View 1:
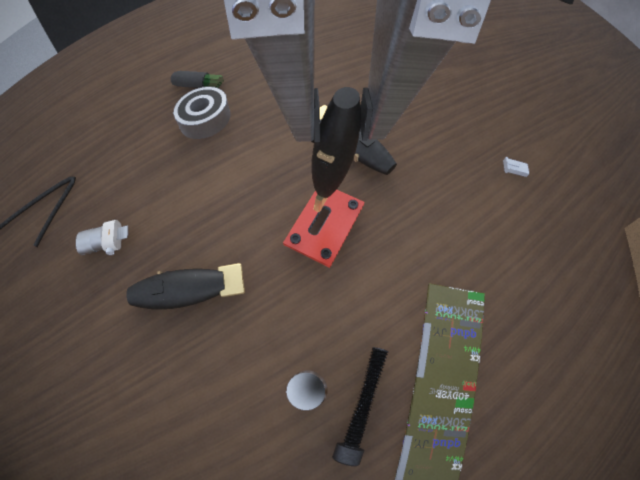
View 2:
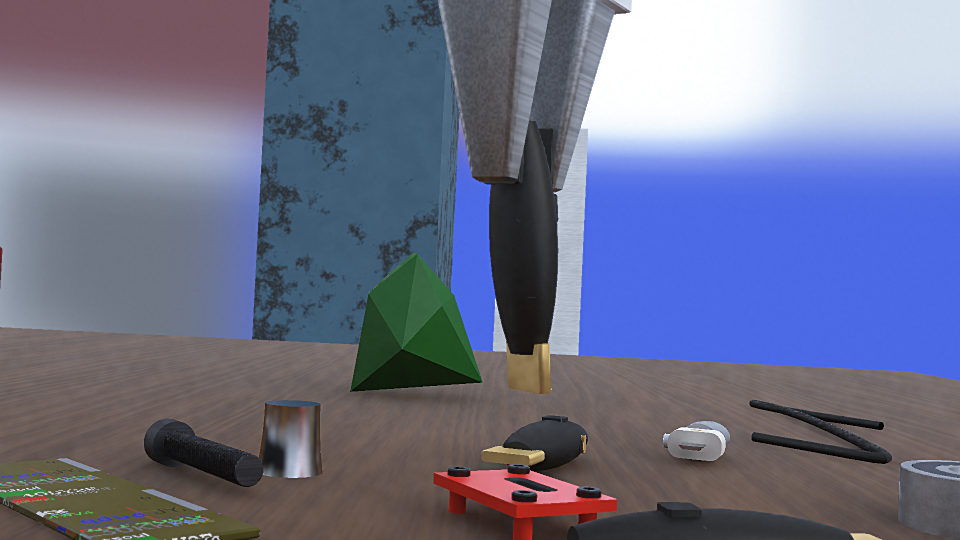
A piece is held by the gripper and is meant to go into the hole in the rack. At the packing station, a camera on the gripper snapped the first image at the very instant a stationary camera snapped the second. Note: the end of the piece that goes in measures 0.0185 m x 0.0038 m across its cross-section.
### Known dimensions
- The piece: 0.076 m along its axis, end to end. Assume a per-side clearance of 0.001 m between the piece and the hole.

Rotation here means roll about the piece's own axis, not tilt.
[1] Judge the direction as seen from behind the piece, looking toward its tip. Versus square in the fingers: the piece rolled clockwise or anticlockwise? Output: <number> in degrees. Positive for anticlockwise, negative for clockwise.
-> -29
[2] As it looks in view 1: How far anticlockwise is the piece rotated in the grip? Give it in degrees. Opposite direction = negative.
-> -29
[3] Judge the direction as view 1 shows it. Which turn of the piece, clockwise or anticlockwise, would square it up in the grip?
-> anticlockwise
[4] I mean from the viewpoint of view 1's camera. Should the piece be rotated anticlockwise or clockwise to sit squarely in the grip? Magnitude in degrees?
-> anticlockwise, 29°
